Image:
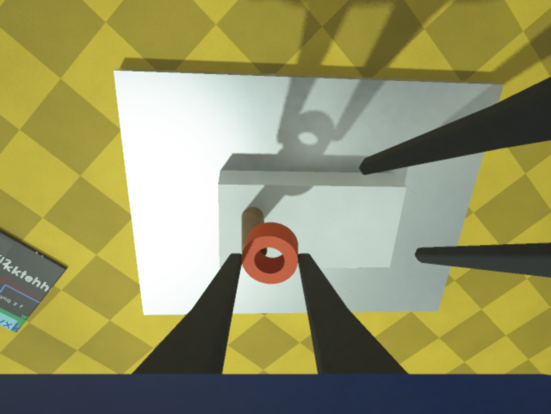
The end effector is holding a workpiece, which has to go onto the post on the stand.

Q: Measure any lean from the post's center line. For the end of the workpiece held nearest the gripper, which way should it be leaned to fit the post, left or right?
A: right
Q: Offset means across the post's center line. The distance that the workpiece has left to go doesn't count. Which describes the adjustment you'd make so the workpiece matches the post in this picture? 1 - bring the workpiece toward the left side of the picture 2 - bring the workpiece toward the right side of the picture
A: 1
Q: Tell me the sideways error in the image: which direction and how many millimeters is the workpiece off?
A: Right, 7 mm
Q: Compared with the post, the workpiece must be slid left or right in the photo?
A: Left
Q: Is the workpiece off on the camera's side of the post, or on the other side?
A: the camera's side
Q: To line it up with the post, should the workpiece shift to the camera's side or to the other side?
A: the other side
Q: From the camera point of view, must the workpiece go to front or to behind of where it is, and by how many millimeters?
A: To behind, 4 mm
